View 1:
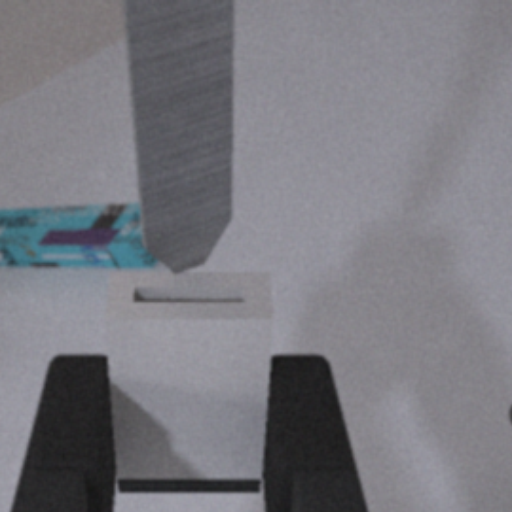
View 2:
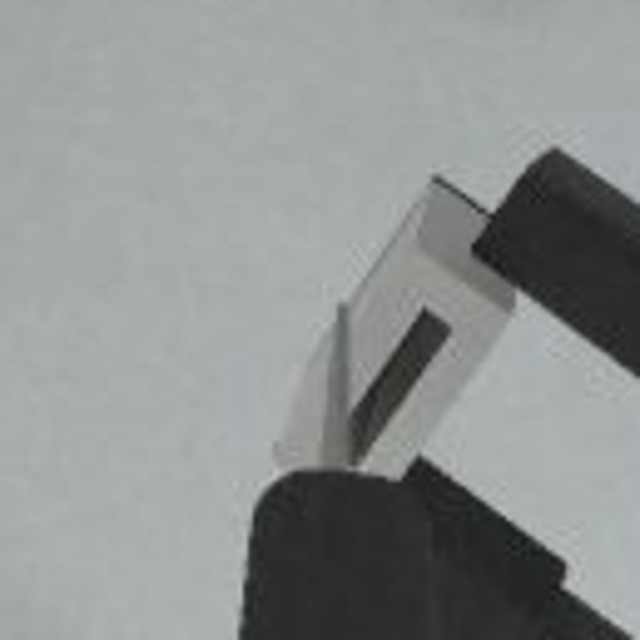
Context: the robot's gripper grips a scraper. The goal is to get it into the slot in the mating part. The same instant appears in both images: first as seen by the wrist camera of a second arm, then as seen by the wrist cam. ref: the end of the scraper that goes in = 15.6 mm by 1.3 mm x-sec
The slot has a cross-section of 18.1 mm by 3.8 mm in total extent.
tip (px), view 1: [189, 268]
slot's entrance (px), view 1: [189, 294]
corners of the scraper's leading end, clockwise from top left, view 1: [173, 272], [202, 261], [204, 263], [175, 274]
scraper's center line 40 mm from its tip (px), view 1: [181, 51]
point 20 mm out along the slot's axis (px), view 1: [189, 187]
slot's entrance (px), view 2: [389, 389]
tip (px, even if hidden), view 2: [335, 353]
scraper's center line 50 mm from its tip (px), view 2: [332, 538]
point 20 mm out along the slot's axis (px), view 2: [375, 440]
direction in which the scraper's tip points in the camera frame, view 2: [0.01, -0.52, 0.85]
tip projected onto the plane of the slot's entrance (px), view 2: [335, 352]
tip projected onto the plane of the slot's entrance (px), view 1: [189, 269]

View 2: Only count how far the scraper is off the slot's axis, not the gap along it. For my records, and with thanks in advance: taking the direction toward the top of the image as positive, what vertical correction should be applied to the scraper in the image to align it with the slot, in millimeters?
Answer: -3.7 mm

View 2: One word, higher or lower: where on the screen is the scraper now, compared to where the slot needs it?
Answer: higher

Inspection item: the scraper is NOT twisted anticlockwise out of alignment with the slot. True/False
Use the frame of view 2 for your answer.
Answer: False

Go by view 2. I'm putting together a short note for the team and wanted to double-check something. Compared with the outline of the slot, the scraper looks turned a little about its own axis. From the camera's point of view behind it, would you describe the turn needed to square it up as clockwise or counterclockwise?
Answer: Clockwise

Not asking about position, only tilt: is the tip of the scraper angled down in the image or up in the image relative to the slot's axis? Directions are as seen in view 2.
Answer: up

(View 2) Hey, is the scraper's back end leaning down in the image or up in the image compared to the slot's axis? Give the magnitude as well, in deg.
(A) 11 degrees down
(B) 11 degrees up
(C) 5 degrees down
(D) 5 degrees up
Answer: C

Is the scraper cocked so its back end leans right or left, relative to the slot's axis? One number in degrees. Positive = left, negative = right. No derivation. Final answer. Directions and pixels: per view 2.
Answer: -5

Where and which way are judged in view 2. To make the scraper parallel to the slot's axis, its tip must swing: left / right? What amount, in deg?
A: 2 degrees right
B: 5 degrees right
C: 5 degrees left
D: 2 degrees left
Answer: B

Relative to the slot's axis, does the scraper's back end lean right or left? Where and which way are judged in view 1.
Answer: left
